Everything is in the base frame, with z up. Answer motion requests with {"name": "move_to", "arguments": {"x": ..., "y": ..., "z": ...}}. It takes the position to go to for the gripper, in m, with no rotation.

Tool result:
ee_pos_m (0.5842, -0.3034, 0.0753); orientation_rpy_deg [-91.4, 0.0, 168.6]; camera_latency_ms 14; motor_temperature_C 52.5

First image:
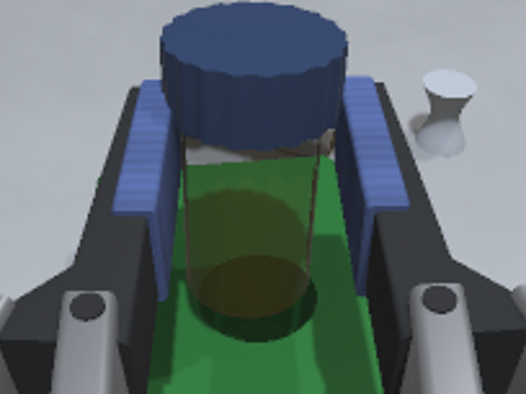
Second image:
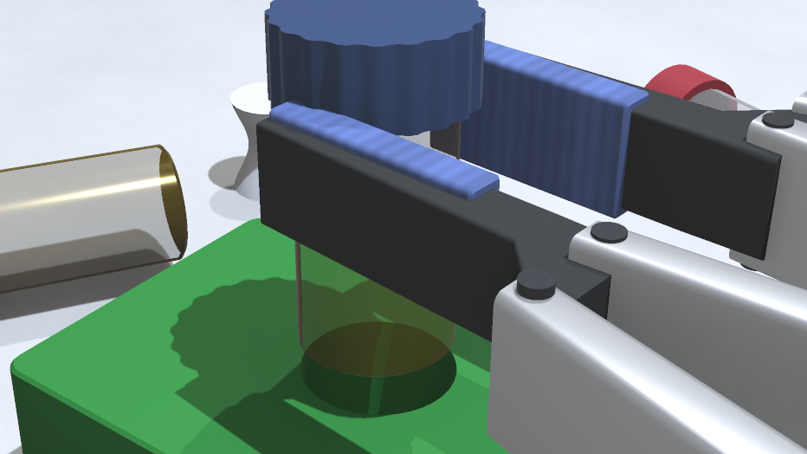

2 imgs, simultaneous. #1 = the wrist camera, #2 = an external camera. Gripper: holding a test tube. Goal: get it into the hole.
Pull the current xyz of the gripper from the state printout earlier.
(0.5842, -0.3034, 0.0753)
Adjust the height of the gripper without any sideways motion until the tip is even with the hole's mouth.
{"name": "move_to", "arguments": {"x": 0.5842, "y": -0.3034, "z": 0.0676}}
